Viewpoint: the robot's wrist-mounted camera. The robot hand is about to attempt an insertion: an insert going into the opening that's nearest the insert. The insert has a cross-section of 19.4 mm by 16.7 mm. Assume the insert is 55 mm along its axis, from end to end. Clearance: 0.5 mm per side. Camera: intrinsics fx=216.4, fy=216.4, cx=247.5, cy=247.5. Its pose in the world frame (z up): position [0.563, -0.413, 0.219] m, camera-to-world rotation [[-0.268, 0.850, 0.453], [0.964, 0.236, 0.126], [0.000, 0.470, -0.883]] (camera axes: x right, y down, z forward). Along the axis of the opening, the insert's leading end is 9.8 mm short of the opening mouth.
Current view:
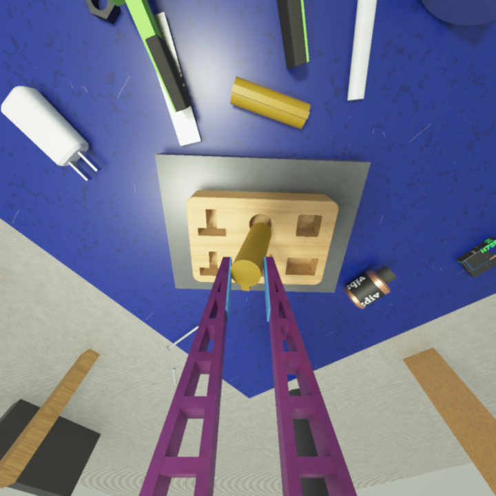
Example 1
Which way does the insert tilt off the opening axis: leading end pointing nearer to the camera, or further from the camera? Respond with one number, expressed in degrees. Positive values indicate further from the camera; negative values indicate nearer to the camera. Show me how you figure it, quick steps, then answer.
Leading end at [260, 233]
50 mm back along its center line: [247, 268]
If it were straight, that would be at [265, 270]
The difference has a component of 3.2 px nearer to the camera
At about 1.54 px/mm, that's 3.2 / 1.54 = 2.1 mm
Its tail end leans asin(2.1 / 50) = 2° that way, so its leading end points further from the camera
=> 2
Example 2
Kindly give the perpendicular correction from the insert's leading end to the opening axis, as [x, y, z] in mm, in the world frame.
[-2.8, -0.6, 0.0]
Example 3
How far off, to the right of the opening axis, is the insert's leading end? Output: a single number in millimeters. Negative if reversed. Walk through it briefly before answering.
Leading end at [260, 233], opening at [260, 224]
Gap along the axis ≈ 9.8 mm
Pushed straight in, it lands at [259, 227]
Its miss has a component of 0.7 px to the left
Scale that way ≈ 1.28 px/mm
Offset = 0.7 / 1.28 = 0.5 mm
=> -0.5
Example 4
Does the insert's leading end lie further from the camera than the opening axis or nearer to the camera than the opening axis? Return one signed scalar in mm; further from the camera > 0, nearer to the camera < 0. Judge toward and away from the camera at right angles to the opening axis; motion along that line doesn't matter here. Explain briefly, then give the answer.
Leading end at [260, 233], opening at [260, 224]
Gap along the axis ≈ 9.8 mm
Pushed straight in, it lands at [259, 227]
Its miss has a component of 3.3 px further from the camera
Scale that way ≈ 1.18 px/mm
Offset = 3.3 / 1.18 = 2.8 mm
=> 2.8
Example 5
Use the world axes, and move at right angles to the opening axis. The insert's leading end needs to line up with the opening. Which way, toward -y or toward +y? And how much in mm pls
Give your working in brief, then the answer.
Move to the right ≈ 0.6 mm, along [-0.41, 0.91, 0.00]
Move further from the camera ≈ -2.8 mm, along [0.91, 0.41, 0.00]
y: 0.6 × 0.91 + -2.8 × 0.41 = -0.6 mm
=> -y, 0.6 mm
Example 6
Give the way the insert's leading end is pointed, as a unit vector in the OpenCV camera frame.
[0.20, -0.45, 0.87]
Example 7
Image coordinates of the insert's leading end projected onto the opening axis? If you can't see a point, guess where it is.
[260, 229]
